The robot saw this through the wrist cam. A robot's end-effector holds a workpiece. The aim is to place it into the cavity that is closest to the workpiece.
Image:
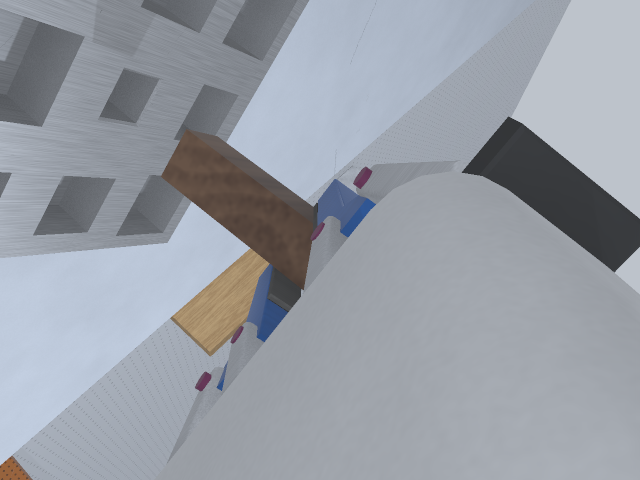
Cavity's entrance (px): (131, 98)
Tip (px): (189, 155)
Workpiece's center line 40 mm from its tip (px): (287, 230)
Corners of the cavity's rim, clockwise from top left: (124, 70), (160, 80), (137, 124), (100, 118)
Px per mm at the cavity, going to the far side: 2.0
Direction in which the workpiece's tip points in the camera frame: [-0.76, -0.57, 0.30]
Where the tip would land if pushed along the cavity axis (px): (116, 95)
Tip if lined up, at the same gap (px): (203, 157)
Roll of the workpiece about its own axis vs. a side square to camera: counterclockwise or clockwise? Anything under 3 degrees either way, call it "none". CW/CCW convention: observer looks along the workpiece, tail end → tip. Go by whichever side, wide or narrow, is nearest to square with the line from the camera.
Counterclockwise
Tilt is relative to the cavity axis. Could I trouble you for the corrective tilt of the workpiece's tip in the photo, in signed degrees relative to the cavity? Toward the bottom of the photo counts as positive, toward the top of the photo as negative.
-2°
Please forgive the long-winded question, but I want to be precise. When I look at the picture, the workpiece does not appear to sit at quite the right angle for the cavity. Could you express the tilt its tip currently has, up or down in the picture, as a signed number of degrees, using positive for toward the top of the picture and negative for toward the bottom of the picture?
-2°
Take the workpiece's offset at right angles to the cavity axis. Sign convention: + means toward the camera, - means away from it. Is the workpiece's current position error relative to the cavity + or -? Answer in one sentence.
The error is +.
